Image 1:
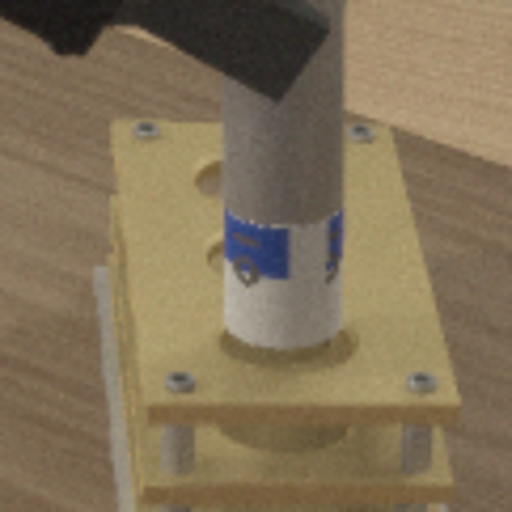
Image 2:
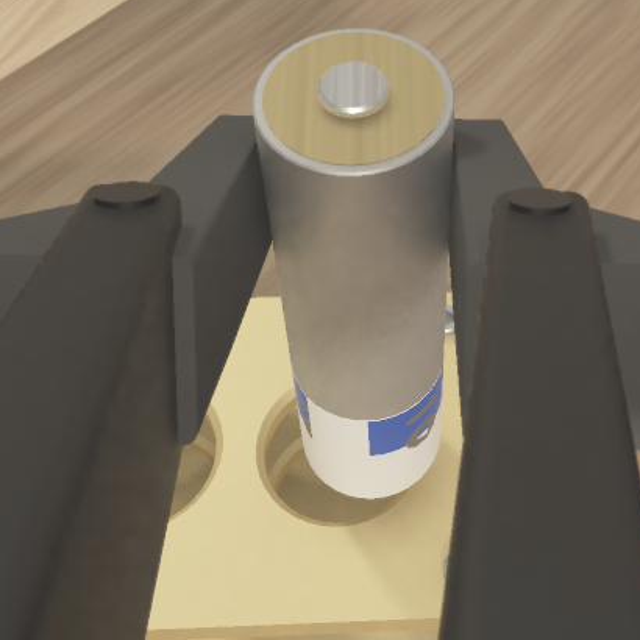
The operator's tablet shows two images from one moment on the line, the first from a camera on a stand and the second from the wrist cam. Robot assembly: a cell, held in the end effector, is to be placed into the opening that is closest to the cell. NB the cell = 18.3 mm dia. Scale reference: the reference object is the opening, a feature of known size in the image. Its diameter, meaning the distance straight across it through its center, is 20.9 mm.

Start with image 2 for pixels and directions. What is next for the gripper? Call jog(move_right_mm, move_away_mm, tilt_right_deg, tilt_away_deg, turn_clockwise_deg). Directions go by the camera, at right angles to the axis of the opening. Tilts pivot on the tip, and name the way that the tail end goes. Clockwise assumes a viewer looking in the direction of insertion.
jog(-4.3, 1.4, 1, 3, 0)

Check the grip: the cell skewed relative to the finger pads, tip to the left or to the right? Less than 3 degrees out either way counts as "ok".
ok
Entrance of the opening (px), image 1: (287, 337)
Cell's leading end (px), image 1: (283, 322)
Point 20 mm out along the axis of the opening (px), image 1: (293, 223)
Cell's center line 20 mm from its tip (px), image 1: (283, 205)
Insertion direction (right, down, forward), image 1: [-0.09, 0.84, 0.53]
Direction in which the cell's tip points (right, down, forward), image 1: [-0.04, 0.85, 0.53]
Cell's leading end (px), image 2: (372, 432)
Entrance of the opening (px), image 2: (340, 444)
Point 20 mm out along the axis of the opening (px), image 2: (334, 363)
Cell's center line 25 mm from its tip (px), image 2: (366, 331)
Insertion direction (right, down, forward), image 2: [-0.02, 0.74, 0.68]
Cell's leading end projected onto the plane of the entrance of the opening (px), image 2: (372, 451)
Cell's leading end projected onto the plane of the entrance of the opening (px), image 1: (282, 351)
